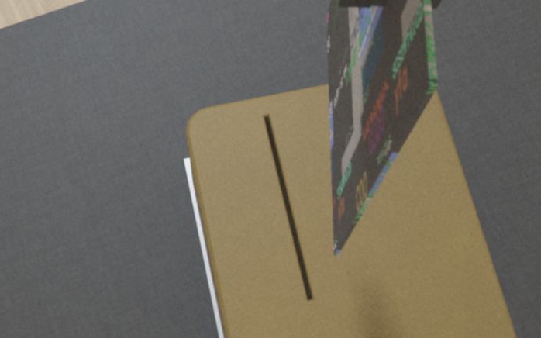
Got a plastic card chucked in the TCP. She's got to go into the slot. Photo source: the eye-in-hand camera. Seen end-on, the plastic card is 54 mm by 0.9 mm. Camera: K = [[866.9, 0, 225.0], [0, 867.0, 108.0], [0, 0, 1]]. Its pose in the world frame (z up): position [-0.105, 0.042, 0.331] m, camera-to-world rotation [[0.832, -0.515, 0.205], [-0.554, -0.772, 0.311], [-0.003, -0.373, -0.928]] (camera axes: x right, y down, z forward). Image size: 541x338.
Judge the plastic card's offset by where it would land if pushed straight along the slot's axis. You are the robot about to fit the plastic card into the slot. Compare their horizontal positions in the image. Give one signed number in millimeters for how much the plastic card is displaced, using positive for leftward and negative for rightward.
-6 mm
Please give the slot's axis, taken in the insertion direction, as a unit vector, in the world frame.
[0.00, 0.00, -1.00]
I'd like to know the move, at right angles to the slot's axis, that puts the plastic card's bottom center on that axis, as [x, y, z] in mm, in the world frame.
[-3.7, 4.2, 0.0]
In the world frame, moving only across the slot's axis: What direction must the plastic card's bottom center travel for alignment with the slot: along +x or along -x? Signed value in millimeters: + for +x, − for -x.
-4
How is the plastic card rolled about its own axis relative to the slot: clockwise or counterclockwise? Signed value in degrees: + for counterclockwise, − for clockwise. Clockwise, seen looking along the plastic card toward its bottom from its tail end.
-13
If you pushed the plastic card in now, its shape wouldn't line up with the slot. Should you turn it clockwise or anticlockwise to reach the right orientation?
Turn it anticlockwise.
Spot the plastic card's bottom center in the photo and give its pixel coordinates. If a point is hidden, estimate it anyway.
(331, 130)
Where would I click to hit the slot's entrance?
(287, 203)
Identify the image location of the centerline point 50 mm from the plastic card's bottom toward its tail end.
(369, 20)
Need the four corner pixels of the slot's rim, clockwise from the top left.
(264, 118), (269, 117), (312, 296), (307, 297)
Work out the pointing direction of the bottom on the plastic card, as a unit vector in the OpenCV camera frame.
[-0.01, 0.37, 0.93]
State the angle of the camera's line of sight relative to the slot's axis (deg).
16 degrees
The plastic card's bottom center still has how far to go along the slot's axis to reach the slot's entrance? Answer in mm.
63 mm
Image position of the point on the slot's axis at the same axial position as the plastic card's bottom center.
(306, 124)
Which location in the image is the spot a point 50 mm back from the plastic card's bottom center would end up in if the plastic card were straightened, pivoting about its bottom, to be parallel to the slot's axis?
(366, 21)
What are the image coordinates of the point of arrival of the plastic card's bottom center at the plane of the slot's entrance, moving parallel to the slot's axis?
(306, 209)
